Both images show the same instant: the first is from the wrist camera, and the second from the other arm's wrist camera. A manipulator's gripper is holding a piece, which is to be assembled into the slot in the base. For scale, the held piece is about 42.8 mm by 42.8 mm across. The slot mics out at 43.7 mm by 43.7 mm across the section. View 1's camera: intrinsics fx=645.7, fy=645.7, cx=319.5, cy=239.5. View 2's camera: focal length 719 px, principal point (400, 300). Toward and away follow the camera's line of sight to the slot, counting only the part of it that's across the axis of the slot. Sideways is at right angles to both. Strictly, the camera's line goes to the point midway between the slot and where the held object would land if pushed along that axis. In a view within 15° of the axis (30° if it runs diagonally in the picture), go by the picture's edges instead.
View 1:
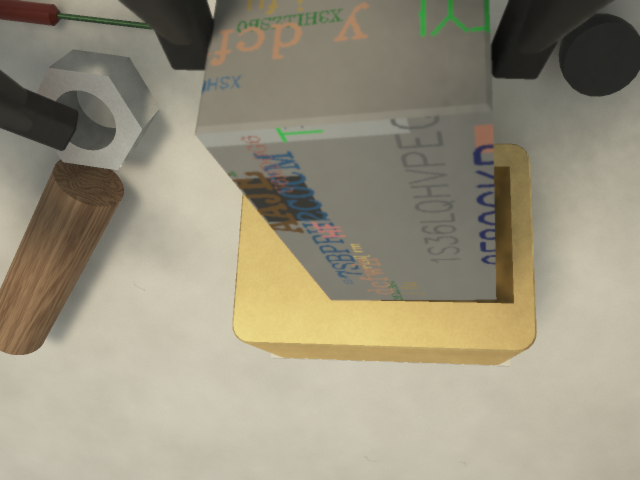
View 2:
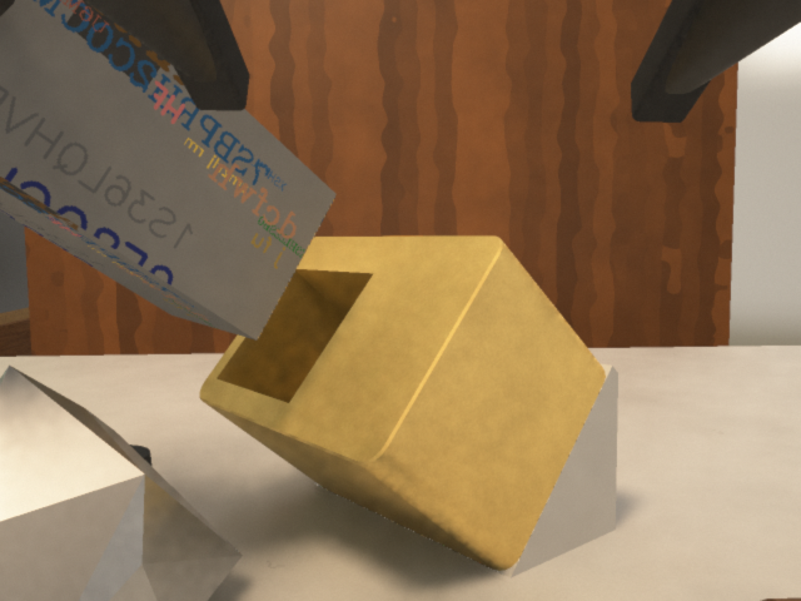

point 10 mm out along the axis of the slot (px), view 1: (440, 223)
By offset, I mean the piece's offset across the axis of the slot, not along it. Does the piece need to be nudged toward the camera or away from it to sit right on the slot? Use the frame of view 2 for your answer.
Away from it
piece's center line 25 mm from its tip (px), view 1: (399, 184)
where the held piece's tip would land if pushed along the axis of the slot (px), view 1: (413, 248)
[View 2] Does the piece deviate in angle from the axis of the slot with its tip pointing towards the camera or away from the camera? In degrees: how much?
8° away
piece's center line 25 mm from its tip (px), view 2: (180, 206)
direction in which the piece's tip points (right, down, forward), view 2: [0.57, 0.49, 0.66]
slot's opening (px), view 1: (439, 232)
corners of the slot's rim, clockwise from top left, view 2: (293, 268), (373, 273), (289, 403), (216, 378)
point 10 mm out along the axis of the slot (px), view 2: (268, 308)
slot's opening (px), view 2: (291, 328)
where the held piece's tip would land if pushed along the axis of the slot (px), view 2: (315, 316)
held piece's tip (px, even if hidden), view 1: (412, 225)
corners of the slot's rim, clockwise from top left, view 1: (371, 167), (509, 166), (514, 303), (367, 300)
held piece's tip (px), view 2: (252, 259)
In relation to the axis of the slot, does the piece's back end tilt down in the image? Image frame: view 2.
yes
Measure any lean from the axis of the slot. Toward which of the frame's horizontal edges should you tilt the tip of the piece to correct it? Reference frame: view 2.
Toward the bottom edge
